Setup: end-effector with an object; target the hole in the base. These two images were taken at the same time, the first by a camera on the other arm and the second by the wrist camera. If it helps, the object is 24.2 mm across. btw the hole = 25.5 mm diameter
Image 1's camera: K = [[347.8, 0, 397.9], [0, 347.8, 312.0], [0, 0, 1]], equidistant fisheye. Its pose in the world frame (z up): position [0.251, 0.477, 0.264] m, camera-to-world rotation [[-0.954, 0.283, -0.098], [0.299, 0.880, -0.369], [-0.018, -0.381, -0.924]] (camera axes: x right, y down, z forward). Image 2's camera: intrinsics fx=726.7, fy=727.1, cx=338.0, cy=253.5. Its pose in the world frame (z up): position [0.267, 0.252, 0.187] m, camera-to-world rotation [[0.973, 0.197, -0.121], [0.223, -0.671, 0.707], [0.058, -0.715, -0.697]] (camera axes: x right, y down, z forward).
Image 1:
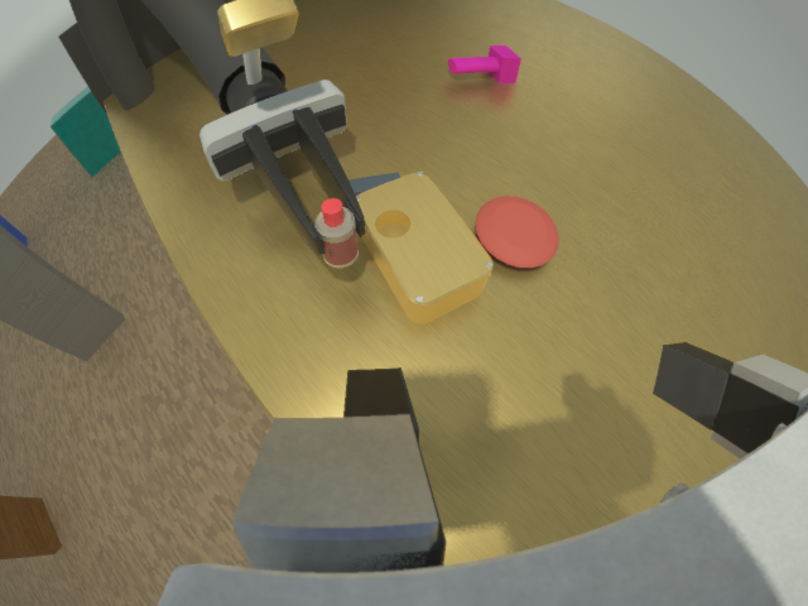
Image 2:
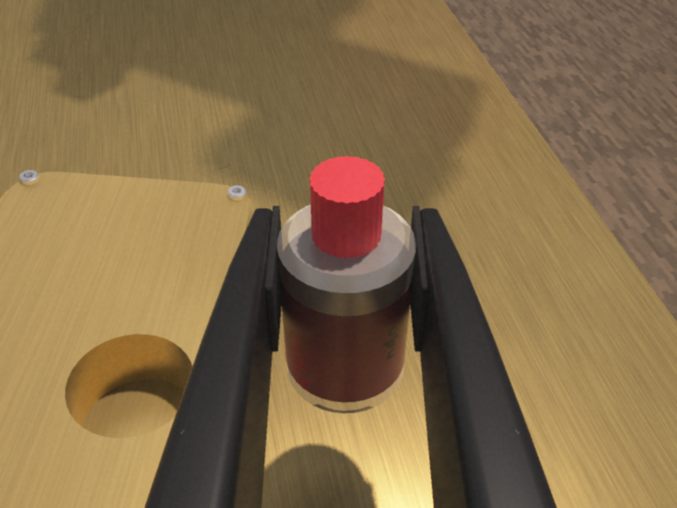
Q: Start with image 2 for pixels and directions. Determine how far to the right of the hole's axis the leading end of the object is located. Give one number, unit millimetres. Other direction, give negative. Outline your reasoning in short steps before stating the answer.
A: Lower end at (345, 369), hole at (130, 382)
Gap along the axis ≈ 0.7 mm
Pushed straight in, it lands at (344, 371)
Its miss has a component of 214.5 px to the right
Scale that way ≈ 4.89 px/mm
Offset = 214.5 / 4.89 = 43.9 mm
Answer: 43.9
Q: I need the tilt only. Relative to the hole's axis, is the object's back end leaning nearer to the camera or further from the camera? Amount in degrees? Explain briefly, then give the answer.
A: Lower end at (345, 369)
50 mm back along its center line: (347, 181)
If it were straight, that would be at (365, 182)
The difference has a component of 2.6 px further from the camera
At about 4.01 px/mm, that's 2.6 / 4.01 = 0.6 mm
Its back end leans asin(0.6 / 50) = 1° that way, so its lower end points nearer to the camera
Answer: 1 degree further
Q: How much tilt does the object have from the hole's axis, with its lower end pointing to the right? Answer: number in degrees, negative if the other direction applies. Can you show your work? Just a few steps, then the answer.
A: Lower end at (345, 369)
50 mm back along its center line: (347, 181)
If it were straight, that would be at (365, 182)
The difference has a component of 17.3 px to the left
At about 6.09 px/mm, that's 17.3 / 6.09 = 2.8 mm
Its back end leans asin(2.8 / 50) = 3° that way, so its lower end points to the right
Answer: 3
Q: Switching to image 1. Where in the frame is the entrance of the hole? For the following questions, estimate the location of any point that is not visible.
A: (392, 223)
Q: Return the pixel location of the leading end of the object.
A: (341, 254)
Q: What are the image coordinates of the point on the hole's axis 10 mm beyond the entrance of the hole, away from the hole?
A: (392, 215)
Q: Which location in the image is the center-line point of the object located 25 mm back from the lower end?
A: (336, 232)
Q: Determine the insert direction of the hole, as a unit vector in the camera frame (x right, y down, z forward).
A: [0.02, 0.38, 0.92]
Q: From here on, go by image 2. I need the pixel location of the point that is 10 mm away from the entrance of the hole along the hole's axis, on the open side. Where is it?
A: (123, 352)
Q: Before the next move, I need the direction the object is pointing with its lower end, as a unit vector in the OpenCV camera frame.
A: [0.00, 0.72, 0.69]
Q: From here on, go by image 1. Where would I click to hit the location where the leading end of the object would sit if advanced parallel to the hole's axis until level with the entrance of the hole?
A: (341, 255)
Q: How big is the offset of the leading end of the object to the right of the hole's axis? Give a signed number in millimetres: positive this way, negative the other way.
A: -39.4
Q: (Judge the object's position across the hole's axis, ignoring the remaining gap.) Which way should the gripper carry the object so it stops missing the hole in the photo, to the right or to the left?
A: It should carry it to the right.
